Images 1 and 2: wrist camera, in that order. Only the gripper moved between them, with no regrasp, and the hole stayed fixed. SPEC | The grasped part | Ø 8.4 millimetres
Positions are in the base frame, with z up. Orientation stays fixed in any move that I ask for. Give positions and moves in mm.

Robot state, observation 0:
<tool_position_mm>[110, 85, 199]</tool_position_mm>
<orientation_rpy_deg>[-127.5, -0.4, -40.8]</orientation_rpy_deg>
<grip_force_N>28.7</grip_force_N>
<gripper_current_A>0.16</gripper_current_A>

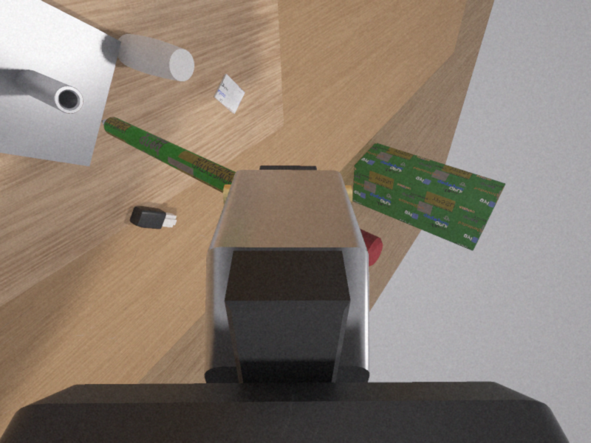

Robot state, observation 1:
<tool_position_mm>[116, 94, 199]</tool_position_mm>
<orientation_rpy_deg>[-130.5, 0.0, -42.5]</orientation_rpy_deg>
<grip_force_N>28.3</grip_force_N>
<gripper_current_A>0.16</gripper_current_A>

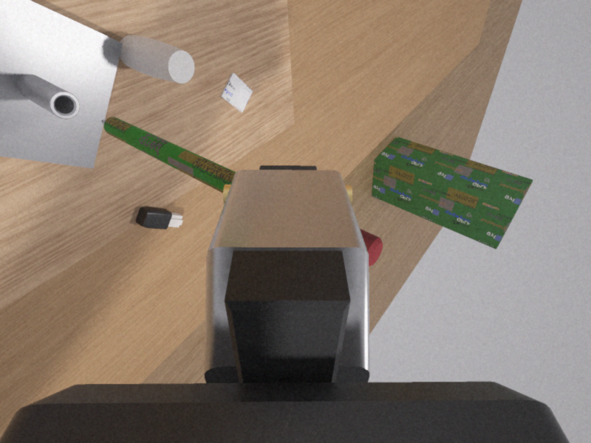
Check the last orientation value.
[-130.5, 0.0, -42.5]
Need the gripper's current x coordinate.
116
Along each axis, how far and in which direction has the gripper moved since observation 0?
[6, 9, 0]
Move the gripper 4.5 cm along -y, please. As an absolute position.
[116, 49, 199]
